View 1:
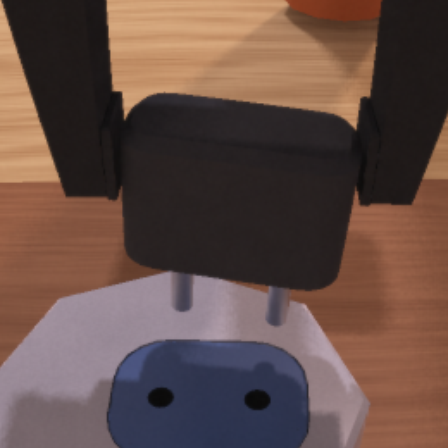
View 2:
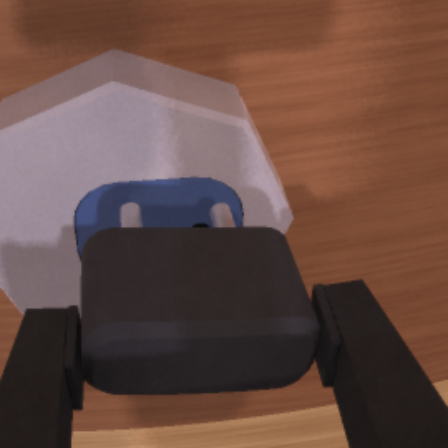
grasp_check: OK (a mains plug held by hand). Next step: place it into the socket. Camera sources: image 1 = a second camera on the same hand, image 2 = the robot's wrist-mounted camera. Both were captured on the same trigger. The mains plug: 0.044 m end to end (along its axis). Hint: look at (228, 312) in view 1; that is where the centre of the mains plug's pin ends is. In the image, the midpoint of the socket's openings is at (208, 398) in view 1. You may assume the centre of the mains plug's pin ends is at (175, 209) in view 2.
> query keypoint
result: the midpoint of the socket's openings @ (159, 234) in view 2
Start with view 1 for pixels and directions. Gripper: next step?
Swing the mains plug's back end 3° left, pivoting on its tip. Turn it 8° counterclockwise, as seen from its back end. Shift the mains plug 4.2 mm left and 14.0 mm towards the camera. Then push it straight in.

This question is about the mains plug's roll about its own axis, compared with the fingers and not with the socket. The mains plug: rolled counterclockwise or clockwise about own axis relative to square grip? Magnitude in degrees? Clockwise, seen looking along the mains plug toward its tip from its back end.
8° clockwise

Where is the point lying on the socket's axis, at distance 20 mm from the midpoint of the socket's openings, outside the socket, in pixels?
(206, 328)

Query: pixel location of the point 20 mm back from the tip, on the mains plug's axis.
(234, 236)

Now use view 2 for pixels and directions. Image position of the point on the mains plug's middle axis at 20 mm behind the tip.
(187, 272)

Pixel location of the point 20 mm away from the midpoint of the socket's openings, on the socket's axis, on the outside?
(163, 292)

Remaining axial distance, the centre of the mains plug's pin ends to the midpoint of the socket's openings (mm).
9.8 mm

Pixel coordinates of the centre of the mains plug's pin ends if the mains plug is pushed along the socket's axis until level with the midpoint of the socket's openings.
(172, 184)

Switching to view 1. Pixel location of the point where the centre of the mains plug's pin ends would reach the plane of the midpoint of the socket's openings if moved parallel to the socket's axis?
(228, 345)
